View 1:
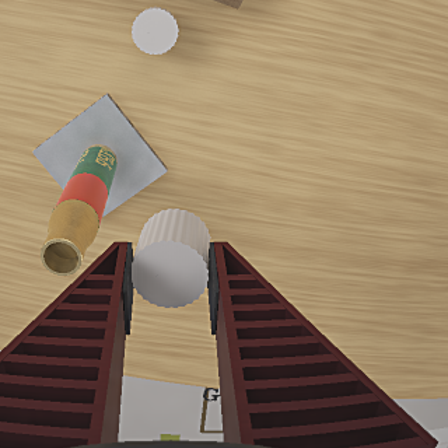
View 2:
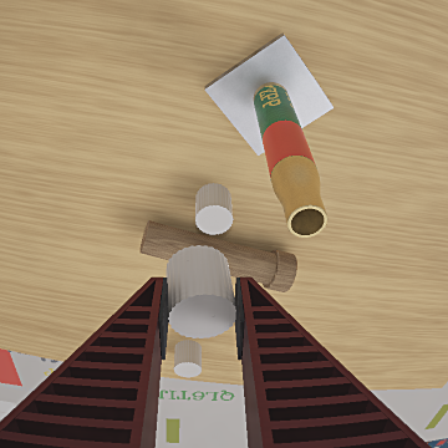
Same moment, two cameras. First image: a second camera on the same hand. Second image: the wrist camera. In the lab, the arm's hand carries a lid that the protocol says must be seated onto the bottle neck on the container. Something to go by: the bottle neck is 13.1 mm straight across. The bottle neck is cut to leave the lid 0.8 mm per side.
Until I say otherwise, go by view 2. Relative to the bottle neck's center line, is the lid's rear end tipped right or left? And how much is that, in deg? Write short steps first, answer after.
Leading end at [197, 268]
10 mm back along its center line: [200, 292]
If it were straight, that would be at [197, 292]
The difference has a component of 2.9 px right
At about 3.39 px/mm, that's 2.9 / 3.39 = 0.9 mm
Its rear end leans asin(0.9 / 10) = 5° that way, so its leading end points left
=> 5 deg right
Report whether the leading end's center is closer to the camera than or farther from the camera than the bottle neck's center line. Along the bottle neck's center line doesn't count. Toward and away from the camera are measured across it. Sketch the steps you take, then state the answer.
View 2: leading end at [197, 268], bottle neck at [307, 222]
View 1: leading end at [175, 240], bottle neck at [60, 258]
Let g be the gap along the axis, d the offset away from view 2's camera, and s the offset to the right in view 2
s ≈ -35.9 mm
In view 2 it looks 4.8 mm out along the axis: 0.64 g + 0.75 d + 0.14 s = 4.8
In view 1 it looks -15.9 mm out along the axis: 0.5 g - 0.73 d + 0.46 s = -15.9
Solving: g = 9.1 mm, d = 5.4 mm
=> Farther
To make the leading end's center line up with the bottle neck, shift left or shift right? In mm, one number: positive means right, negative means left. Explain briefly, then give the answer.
Leading end at [197, 268], bottle neck at [307, 222]
Gap along the axis ≈ 8.8 mm
Pushed straight on, it lands at [197, 249]
Its miss has a component of 113.3 px left
Scale that way ≈ 3.16 px/mm
Offset = 113.3 / 3.16 = 35.9 mm
=> 35.9
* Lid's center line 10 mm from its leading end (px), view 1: [172, 256]
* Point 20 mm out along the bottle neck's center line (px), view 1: [47, 291]
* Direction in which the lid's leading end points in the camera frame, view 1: [0.09, -0.20, 0.98]
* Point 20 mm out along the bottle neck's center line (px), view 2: [319, 265]
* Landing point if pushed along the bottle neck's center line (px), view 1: [175, 227]
